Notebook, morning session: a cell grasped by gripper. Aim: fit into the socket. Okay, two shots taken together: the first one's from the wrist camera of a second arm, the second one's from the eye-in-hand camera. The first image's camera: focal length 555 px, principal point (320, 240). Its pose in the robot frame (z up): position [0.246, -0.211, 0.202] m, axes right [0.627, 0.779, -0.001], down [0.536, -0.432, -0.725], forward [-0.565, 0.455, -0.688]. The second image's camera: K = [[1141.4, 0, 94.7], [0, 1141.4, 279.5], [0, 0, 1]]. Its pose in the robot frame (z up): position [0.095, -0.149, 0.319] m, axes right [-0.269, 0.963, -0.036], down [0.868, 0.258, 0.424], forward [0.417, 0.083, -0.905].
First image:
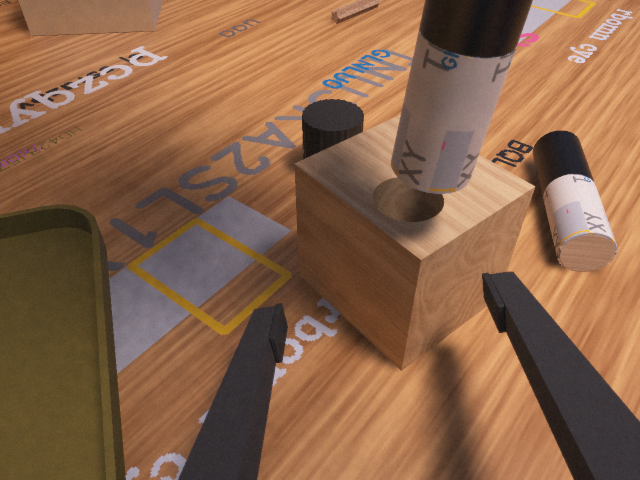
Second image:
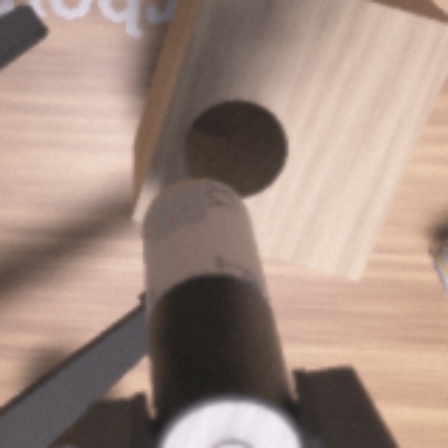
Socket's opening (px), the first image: (408, 198)
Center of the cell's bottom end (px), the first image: (430, 168)
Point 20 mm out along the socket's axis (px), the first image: (416, 142)
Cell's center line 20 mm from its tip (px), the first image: (449, 101)
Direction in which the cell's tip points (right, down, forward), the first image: [-0.08, 0.70, 0.70]
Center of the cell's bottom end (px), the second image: (196, 227)
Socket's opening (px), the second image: (235, 150)
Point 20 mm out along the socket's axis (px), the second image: (243, 184)
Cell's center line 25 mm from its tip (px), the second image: (205, 293)
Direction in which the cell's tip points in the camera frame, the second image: [0.01, -0.50, 0.87]
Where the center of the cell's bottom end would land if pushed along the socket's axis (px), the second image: (191, 191)
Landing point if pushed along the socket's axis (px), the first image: (421, 225)
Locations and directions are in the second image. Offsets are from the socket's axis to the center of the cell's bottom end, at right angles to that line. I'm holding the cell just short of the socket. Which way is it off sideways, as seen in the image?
Left.
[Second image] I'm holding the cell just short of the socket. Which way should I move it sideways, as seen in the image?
Right.
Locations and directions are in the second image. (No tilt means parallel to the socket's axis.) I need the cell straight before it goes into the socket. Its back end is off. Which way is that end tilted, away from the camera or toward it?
Away from the camera.
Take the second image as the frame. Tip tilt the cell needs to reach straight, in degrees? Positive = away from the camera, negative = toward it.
+5°
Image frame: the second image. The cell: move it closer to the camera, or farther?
Closer
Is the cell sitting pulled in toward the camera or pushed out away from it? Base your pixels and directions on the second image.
Pushed out away from the camera, 7.0 mm.
